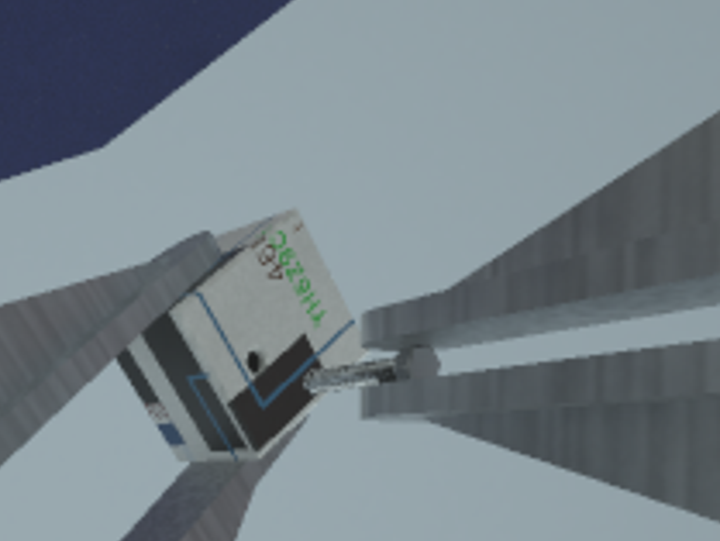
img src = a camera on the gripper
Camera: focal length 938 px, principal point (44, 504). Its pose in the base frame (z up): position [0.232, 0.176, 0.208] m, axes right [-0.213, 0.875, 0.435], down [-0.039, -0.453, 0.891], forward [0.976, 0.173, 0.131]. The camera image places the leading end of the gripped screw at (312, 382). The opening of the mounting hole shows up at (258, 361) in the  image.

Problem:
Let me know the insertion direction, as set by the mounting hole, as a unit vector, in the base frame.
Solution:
[0.96, -0.25, -0.12]

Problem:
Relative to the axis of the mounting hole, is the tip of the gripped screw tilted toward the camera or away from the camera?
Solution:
away

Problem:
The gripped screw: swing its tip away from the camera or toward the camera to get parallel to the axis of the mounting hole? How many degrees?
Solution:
toward, 4°

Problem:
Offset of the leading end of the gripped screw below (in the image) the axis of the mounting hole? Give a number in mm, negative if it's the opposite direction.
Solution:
4

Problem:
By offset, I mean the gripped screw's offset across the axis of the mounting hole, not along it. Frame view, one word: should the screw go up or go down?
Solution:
up

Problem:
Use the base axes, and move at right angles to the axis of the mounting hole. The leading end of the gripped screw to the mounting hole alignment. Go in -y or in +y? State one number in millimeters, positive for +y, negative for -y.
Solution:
0

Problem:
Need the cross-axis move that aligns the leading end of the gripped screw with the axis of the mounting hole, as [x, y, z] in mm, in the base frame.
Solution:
[-0.4, 0.3, -3.7]

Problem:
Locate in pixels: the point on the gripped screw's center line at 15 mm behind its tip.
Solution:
(402, 369)

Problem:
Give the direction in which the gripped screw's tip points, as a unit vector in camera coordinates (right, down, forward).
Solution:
[-0.41, -0.02, 0.91]

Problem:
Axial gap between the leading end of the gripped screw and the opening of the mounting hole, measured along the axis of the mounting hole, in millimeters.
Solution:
9 mm

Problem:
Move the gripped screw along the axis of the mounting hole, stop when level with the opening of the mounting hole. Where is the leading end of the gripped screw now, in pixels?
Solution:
(266, 387)

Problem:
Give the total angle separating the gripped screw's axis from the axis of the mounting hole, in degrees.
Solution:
4°
